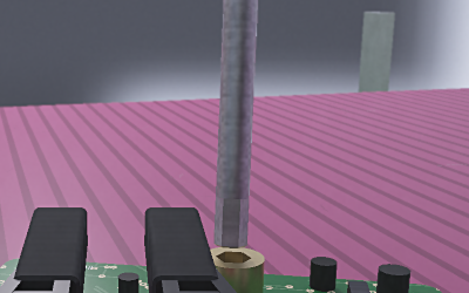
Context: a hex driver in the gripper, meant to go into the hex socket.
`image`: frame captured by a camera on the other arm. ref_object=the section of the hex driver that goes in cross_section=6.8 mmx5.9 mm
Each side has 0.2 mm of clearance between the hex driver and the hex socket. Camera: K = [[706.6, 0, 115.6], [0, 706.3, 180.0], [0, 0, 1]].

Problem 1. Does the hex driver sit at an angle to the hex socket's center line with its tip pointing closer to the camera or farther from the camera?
Closer
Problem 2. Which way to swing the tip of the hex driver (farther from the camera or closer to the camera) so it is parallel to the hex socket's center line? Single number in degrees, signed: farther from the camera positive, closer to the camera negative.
+11
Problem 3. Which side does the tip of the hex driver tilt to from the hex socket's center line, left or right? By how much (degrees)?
1° left
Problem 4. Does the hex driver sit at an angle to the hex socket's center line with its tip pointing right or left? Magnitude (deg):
1° left
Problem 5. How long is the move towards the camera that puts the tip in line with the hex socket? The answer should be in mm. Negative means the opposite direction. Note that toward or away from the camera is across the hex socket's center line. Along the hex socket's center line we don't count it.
+1.3
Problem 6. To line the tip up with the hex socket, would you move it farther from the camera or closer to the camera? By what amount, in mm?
1.3 mm closer
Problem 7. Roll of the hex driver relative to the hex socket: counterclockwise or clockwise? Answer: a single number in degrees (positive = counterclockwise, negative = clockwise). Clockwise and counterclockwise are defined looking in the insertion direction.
+1
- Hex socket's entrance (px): x=233, y=257
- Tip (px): x=230, y=246
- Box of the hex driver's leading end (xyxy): [216, 244, 243, 248]
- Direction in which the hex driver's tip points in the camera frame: [-0.03, 1.00, 0.07]
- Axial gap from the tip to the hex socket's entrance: 1.8 mm
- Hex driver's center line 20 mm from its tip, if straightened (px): x=233, y=150
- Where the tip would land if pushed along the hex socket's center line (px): x=230, y=254
